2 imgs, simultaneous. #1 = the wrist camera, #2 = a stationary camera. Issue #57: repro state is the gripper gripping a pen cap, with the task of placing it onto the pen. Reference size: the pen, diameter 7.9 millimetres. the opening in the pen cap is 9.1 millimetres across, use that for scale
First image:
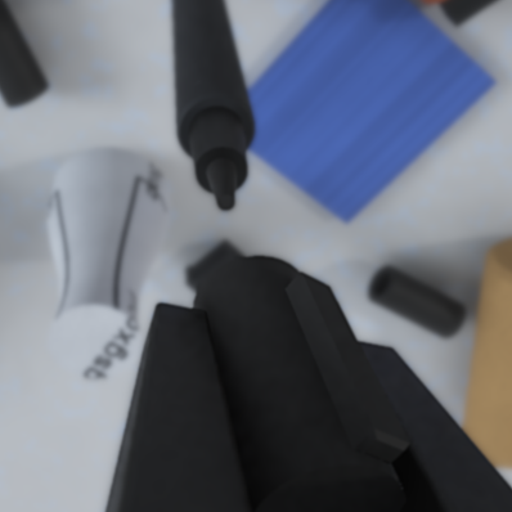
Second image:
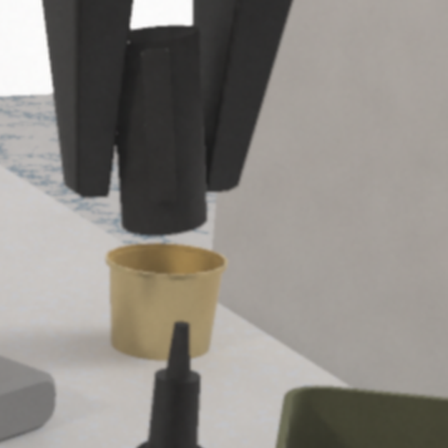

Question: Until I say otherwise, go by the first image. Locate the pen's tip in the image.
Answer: x=226, y=203
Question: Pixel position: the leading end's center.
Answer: x=250, y=302
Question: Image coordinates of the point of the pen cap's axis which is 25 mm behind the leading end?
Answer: x=316, y=488
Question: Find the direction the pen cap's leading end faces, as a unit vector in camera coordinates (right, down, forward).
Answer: [-0.14, -0.54, 0.83]
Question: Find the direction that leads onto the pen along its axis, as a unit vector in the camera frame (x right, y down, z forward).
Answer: [-0.02, -0.52, 0.85]
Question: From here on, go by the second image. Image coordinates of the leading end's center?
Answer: x=164, y=223
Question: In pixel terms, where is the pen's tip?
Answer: x=181, y=323
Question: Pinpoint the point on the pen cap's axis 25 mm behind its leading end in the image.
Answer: x=155, y=55
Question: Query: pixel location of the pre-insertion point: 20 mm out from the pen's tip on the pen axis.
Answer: x=192, y=193
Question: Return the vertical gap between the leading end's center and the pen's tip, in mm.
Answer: 14.8 mm
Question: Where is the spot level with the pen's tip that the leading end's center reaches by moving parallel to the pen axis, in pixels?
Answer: x=157, y=317
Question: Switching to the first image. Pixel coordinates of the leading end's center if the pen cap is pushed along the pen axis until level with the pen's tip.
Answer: x=238, y=231
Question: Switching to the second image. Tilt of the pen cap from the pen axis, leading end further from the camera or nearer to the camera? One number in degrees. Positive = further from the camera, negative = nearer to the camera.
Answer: +3
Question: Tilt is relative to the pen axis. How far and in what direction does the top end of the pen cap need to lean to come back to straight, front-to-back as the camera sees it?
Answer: 3° away from the camera
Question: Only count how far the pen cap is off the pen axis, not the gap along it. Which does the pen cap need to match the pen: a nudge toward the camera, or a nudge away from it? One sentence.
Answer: It needs a nudge toward the camera.
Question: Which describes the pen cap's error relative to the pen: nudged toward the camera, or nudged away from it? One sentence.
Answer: It's nudged away from the camera.
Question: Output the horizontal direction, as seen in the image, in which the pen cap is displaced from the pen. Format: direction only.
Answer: left
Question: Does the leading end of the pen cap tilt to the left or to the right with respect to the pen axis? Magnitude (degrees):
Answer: Right, 7°
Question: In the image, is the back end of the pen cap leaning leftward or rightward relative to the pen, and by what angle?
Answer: Leftward, 7°
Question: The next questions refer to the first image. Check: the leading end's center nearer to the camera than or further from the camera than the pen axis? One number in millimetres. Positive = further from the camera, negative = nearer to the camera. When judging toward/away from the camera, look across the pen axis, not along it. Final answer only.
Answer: +4.2
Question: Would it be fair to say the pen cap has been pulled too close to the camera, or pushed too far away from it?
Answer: pushed
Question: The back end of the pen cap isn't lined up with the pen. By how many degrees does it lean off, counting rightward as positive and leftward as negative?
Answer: +7°
